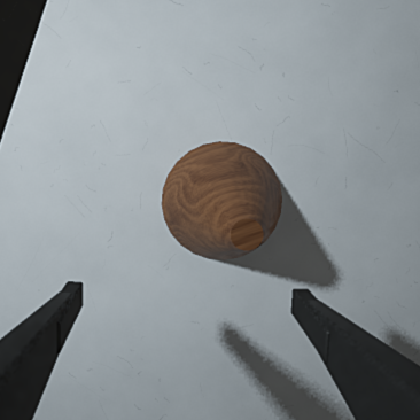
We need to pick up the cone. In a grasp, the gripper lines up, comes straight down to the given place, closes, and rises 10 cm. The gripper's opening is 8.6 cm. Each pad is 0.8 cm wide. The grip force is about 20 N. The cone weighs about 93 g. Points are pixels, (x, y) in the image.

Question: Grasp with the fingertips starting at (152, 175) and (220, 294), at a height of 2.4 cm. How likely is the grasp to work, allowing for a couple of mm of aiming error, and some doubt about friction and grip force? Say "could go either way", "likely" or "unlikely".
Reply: unlikely
